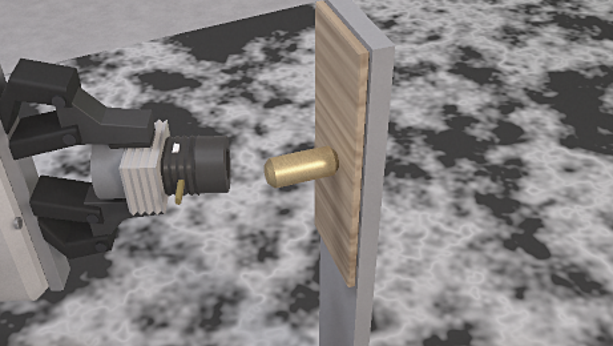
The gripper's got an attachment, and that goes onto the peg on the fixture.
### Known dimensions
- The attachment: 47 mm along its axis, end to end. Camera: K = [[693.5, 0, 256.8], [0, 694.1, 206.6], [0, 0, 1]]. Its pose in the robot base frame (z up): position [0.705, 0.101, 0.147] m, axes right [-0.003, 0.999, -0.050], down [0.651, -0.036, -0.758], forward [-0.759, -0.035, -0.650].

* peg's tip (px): [266, 174]
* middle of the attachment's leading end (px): [227, 164]
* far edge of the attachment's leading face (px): [230, 165]
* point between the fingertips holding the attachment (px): [158, 163]
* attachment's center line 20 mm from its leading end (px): [173, 165]
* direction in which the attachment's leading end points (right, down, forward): [1.00, -0.03, -0.07]
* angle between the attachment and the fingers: 0 degrees
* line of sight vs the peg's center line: 78 degrees
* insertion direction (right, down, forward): [0.96, -0.22, 0.18]
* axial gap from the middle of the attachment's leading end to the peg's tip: 11.6 mm
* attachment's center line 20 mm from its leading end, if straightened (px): [173, 175]
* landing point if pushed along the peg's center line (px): [258, 157]
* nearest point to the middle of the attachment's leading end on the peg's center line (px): [234, 181]
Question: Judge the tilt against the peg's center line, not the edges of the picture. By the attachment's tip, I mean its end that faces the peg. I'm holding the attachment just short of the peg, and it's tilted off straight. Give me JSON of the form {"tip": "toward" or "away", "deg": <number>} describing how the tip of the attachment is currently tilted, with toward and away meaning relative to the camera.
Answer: {"tip": "toward", "deg": 15}
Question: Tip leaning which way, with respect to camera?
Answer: Toward the camera.
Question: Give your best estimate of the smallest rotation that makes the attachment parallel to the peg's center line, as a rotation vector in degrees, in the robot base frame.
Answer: [-1, 0, 18]
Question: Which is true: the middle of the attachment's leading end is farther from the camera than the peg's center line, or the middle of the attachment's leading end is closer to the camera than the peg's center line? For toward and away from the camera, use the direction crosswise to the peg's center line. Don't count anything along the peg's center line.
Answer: farther
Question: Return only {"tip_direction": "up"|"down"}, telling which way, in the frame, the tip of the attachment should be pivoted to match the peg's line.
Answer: {"tip_direction": "up"}
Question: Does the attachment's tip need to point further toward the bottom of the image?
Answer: No
